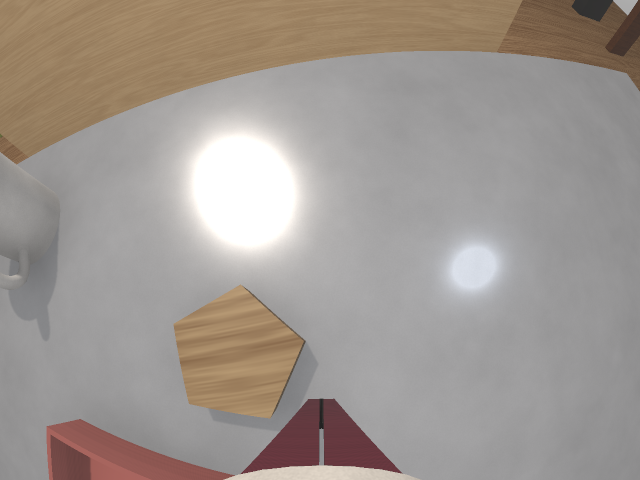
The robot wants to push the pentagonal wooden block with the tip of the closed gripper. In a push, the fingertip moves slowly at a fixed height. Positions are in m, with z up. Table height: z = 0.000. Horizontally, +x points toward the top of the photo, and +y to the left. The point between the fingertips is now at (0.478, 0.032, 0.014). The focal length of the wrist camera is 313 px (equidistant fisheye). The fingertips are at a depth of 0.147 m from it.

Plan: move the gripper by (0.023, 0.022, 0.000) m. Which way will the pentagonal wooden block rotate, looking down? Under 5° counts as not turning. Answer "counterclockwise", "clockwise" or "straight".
counterclockwise

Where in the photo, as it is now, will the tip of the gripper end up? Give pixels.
(278, 359)

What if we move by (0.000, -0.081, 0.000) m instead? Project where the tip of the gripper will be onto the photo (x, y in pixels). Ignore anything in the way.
(467, 390)
